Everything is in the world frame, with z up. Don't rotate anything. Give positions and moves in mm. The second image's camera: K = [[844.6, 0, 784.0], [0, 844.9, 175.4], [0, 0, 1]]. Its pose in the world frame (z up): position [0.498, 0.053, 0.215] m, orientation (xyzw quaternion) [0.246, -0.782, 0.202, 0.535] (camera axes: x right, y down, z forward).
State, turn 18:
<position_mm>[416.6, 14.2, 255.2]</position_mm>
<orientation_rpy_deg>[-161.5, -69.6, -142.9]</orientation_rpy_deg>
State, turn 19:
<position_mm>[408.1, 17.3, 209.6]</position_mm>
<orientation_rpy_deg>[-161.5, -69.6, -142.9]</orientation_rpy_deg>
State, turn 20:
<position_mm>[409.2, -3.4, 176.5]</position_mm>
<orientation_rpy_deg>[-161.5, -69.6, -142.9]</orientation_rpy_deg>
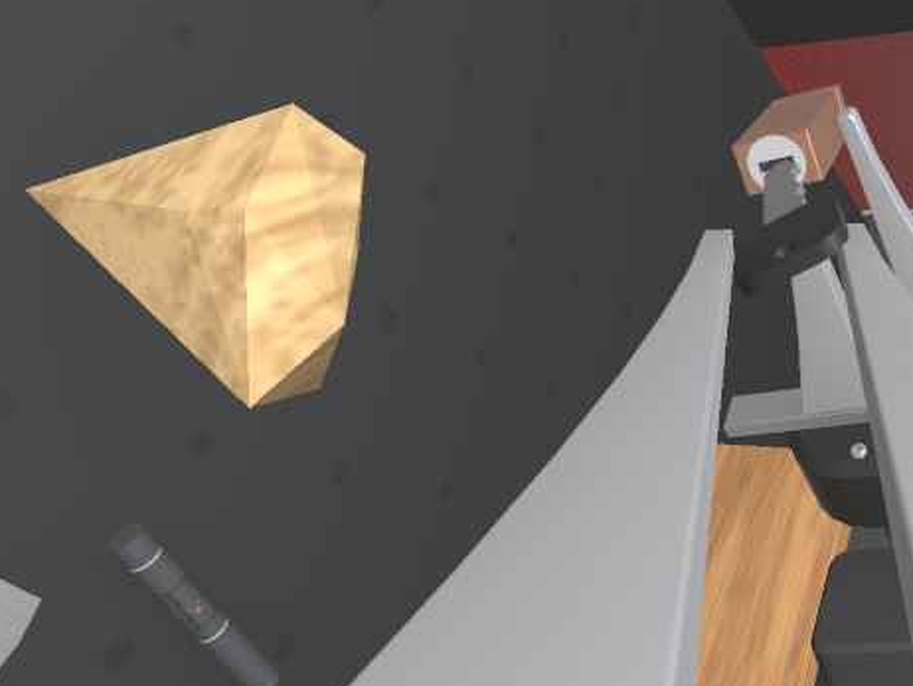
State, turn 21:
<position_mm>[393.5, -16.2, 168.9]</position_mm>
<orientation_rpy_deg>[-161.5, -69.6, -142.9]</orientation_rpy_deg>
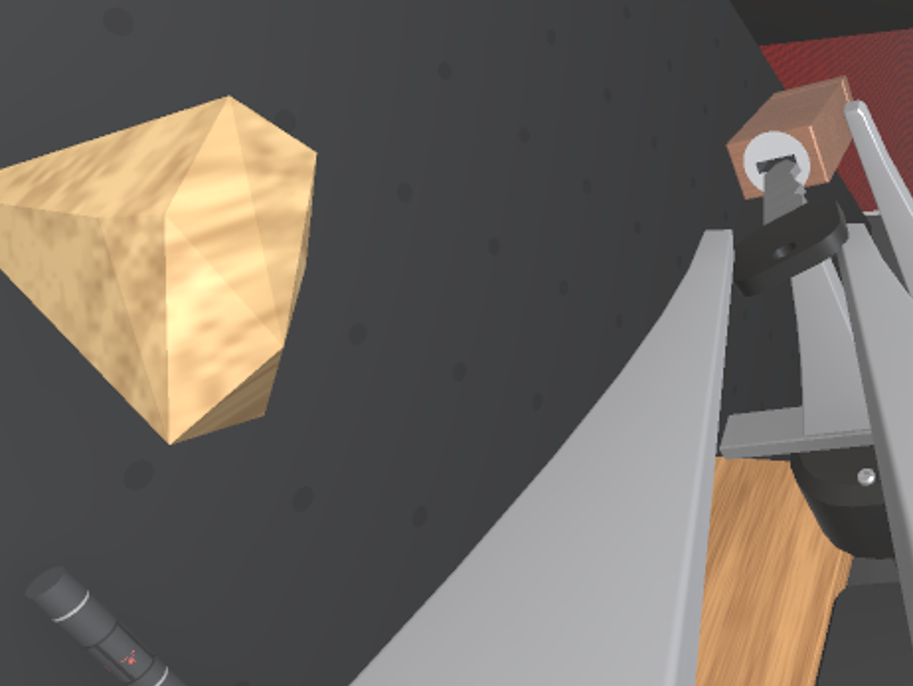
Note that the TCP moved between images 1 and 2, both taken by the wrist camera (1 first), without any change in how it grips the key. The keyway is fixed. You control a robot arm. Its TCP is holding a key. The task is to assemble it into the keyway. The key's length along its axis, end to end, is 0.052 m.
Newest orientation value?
[-161.5, -69.6, -142.9]
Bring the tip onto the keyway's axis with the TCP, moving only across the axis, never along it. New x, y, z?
[393.8, -16.2, 167.3]
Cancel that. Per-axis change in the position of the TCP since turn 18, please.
[-23.1, -30.4, -86.3]
